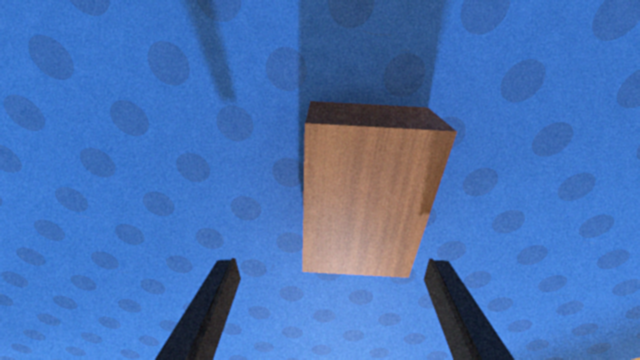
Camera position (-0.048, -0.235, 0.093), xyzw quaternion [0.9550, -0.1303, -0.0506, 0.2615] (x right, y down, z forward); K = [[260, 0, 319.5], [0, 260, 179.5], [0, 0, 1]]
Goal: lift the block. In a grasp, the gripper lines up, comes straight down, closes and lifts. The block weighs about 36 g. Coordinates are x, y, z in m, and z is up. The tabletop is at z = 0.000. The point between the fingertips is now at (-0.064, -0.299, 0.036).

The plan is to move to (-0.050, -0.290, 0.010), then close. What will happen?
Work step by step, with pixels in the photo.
Open fingertips: (283, 190) and (439, 189)
Their height above the table: 0.010 m
Way in: clear.
The fingers overlap it by 0.015 m from their tips.
Width at the pads: 0.041 m
Once gripped, the pads press on it head-on.
Weight: about 36 g
Center of mass: (362, 193), 0.000 m horizontally from the middle of where it's gripped
The pads can hold that.
Answer: It's held firmly, and lifts cleanly.

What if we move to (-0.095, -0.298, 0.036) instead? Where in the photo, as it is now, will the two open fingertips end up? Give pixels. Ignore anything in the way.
(153, 281) and (328, 282)
